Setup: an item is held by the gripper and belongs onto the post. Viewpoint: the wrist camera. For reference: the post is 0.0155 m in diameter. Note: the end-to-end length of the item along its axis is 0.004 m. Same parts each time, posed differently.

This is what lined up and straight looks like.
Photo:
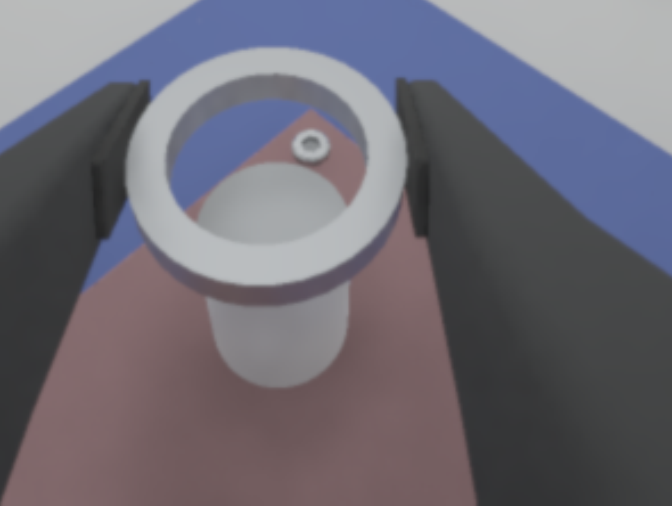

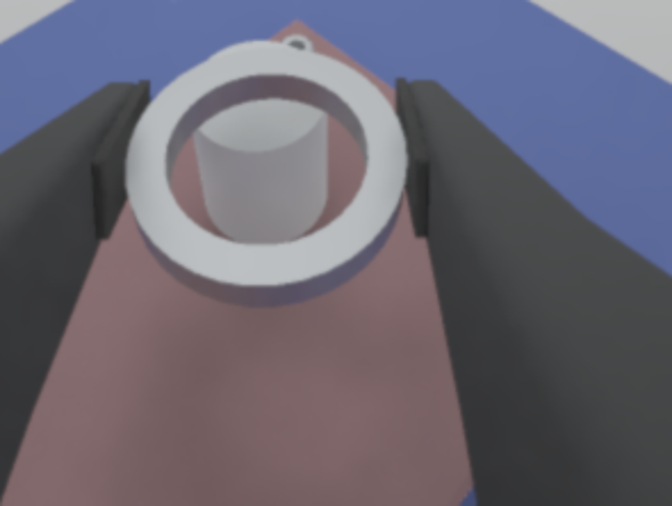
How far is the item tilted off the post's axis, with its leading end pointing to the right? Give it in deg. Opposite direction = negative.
0
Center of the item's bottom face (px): [269, 177]
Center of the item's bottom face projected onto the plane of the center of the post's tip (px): [272, 214]

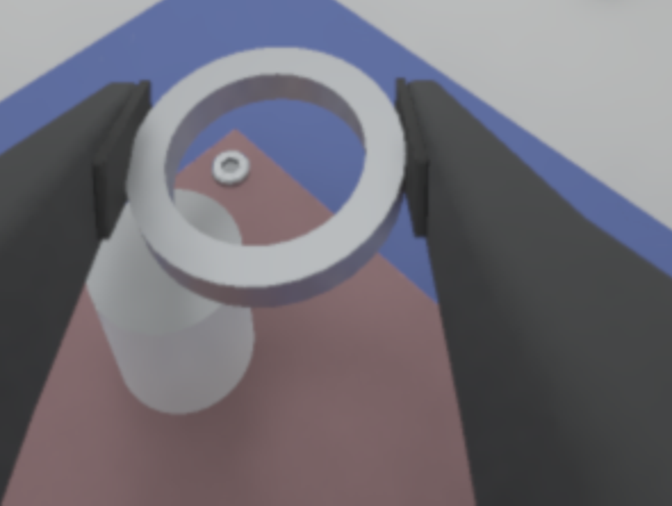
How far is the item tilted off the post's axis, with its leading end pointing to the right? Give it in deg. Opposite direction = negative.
+5
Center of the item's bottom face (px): [271, 177]
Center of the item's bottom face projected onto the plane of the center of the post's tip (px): [275, 240]

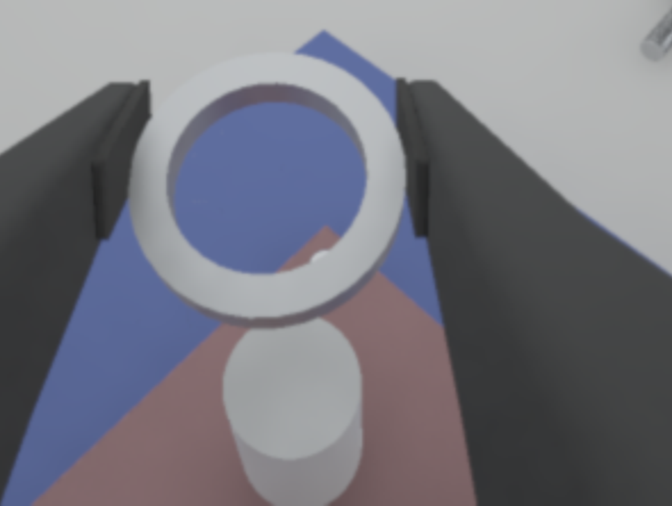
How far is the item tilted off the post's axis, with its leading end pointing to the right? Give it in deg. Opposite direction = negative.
+2
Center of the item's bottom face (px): [270, 189]
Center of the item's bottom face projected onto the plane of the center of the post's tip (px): [290, 326]

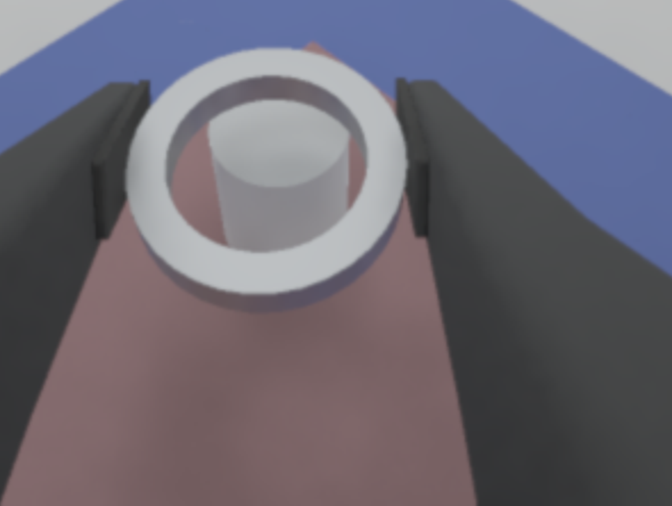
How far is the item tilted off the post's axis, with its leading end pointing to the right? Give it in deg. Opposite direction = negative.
+1
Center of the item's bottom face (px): [269, 180]
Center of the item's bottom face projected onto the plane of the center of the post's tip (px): [273, 226]

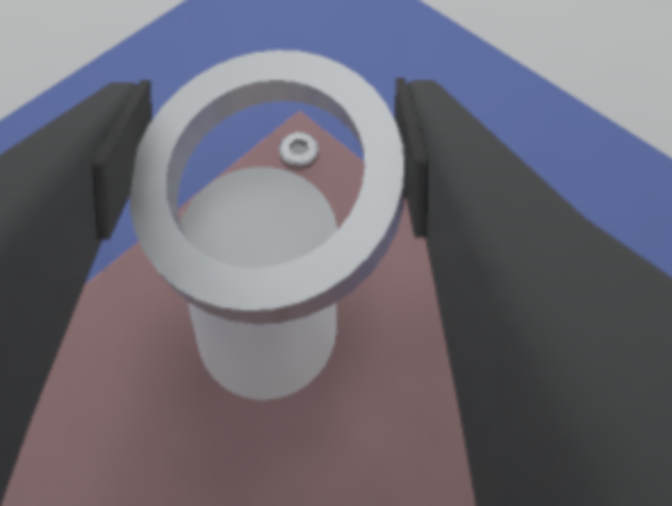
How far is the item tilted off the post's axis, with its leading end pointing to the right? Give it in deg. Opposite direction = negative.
+9
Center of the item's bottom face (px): [272, 186]
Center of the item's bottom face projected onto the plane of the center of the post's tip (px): [275, 218]
